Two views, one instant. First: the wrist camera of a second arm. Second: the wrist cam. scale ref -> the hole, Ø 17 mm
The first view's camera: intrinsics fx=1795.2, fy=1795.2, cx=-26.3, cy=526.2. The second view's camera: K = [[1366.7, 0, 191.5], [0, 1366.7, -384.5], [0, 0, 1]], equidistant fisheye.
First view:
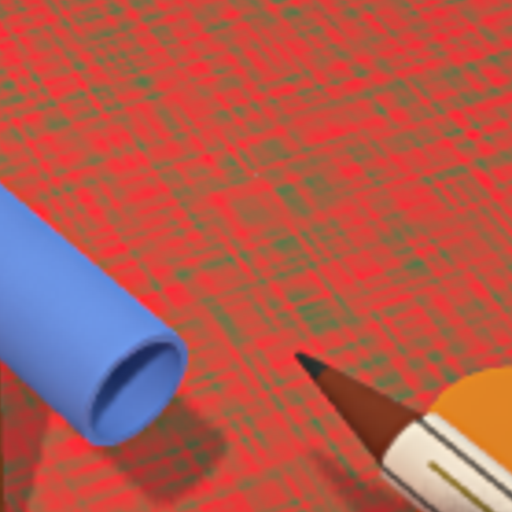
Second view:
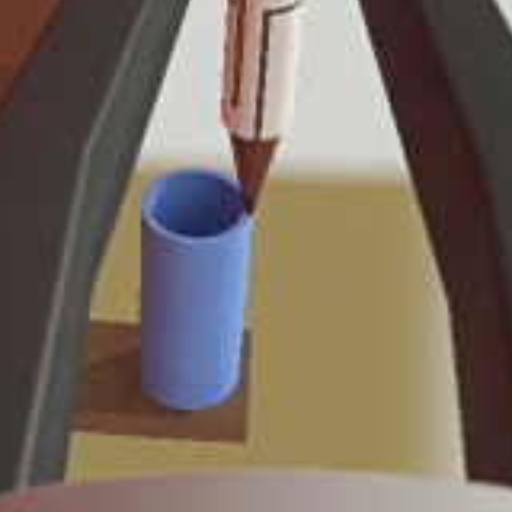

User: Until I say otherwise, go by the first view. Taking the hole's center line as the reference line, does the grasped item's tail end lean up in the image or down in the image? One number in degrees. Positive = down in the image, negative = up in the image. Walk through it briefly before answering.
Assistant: Leading end at (297, 354)
30 mm back along its center line: (456, 485)
If it were straight, that would be at (457, 485)
The difference has a component of 1.1 px down in the image
At about 7.82 px/mm, that's 1.1 / 7.82 = 0.1 mm
Its tail end leans asin(0.1 / 30) = 0° that way
Answer: 0
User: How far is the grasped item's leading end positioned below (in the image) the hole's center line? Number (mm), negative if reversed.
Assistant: -18.6
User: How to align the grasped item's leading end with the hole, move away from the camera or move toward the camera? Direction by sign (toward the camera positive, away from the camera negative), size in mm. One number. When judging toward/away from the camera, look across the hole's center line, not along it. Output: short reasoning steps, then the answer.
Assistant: The first view: leading end at (297, 354), hole at (135, 390)
The second view: leading end at (248, 214), hole at (196, 204)
Let g be the gap along the axis, d the offset away from the first view's camera, and s the offset downward in the first view
s ≈ -18.6 mm
In the first view it looks 13.3 mm out along the axis: 0.87 g + 0.49 d + 0.02 s = 13.3
In the second view it looks 8.5 mm across the axis (right is positive): -0.85 d - 0.53 s = 8.5
Solving: g = 14.8 mm, d = 1.6 mm
Answer: 1.6
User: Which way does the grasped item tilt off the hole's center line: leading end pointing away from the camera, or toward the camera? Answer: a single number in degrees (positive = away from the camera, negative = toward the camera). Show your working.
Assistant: If it were straight, the grasped item would be seen about 64° from end-on
It's seen about 63° from end-on
Its tail end leans 64 - 63 = 1° toward the camera, so its leading end points away from the camera
Answer: 1
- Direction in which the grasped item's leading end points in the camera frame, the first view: [-0.60, -0.62, 0.51]
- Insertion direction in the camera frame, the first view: [-0.60, -0.62, 0.50]
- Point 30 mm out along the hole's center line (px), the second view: (202, 79)
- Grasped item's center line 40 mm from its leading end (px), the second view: (263, 23)
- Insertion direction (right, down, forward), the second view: [-0.03, 0.94, 0.35]
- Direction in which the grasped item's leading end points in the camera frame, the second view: [-0.03, 0.94, 0.34]
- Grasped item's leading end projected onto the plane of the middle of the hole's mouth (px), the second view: (243, 273)
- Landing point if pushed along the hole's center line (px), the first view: (225, 295)
